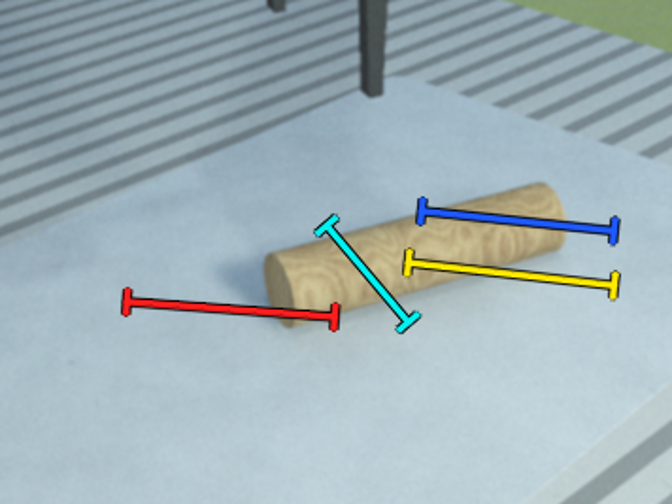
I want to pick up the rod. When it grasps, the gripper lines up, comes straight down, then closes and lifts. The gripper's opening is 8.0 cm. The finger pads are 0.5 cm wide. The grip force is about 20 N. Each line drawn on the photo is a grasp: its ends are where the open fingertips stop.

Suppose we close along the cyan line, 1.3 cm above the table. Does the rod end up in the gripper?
Yes.
